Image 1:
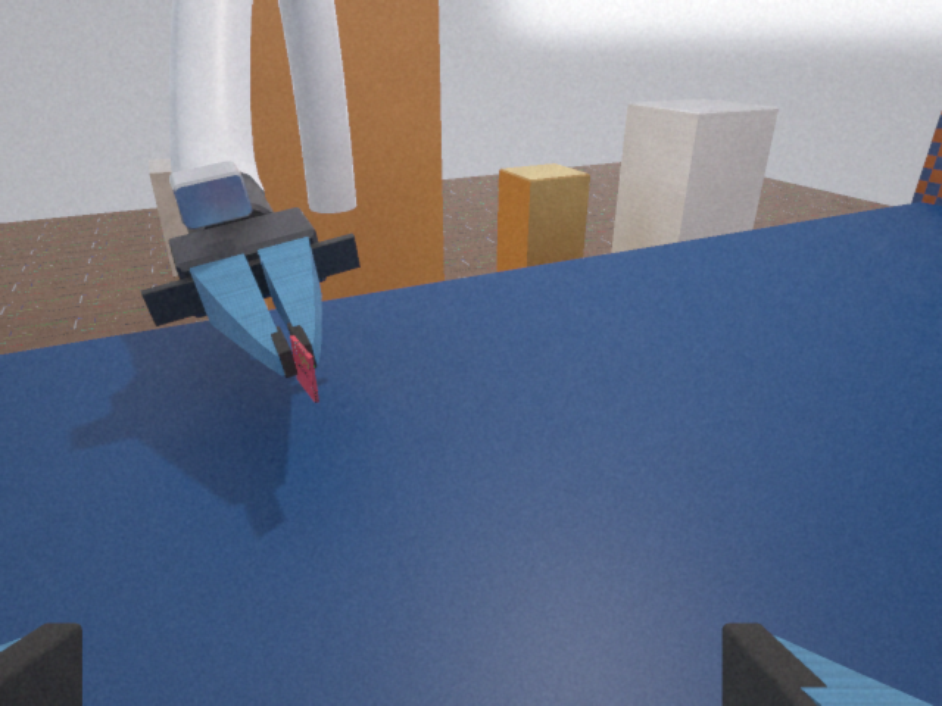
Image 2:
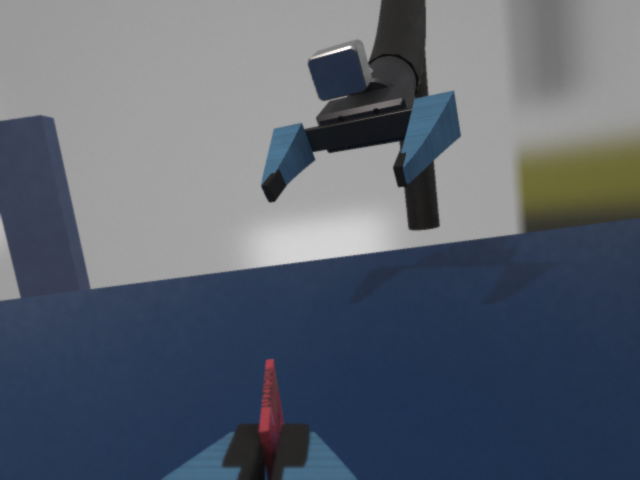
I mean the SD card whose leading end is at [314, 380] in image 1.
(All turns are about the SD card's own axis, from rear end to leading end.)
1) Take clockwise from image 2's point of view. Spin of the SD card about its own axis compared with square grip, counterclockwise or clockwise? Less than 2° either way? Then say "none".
Counterclockwise
